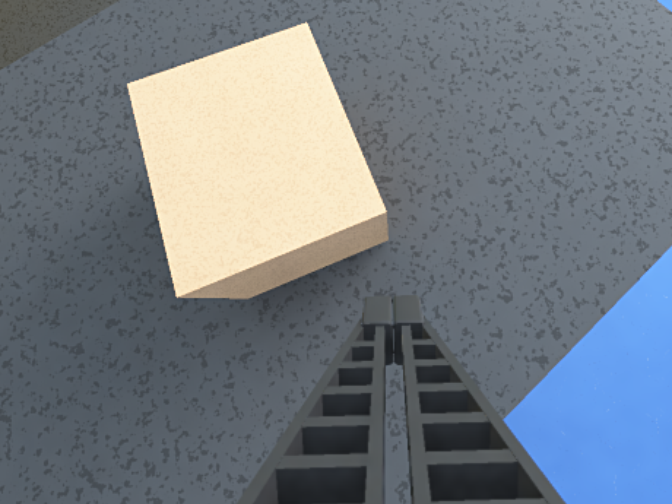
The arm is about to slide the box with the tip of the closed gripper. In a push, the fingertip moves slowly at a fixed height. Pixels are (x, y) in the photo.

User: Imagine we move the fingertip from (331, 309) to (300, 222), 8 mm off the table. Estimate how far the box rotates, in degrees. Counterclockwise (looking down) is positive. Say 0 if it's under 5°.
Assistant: 0
